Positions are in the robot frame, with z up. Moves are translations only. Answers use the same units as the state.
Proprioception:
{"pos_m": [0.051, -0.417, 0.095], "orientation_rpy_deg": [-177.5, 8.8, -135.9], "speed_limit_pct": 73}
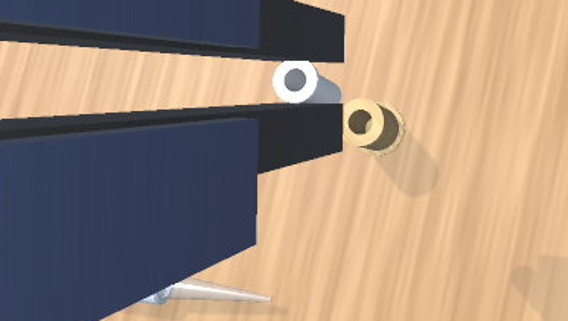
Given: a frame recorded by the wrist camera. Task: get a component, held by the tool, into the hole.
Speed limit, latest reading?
73%
